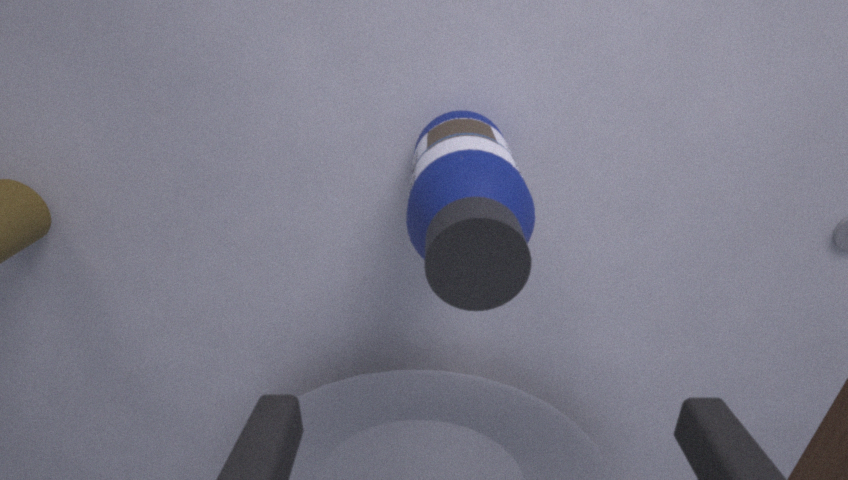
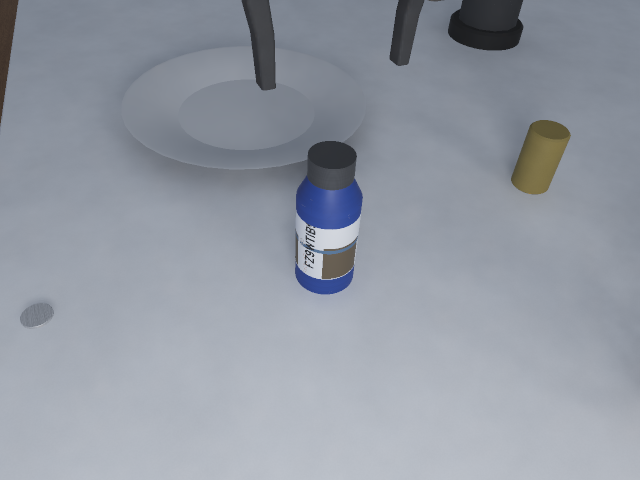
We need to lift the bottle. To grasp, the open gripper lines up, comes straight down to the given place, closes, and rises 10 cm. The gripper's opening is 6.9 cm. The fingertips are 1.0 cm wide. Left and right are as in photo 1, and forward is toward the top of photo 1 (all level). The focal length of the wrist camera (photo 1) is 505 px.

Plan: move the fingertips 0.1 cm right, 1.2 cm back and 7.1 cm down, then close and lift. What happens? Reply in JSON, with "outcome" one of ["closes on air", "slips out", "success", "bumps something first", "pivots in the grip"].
{"outcome": "slips out"}
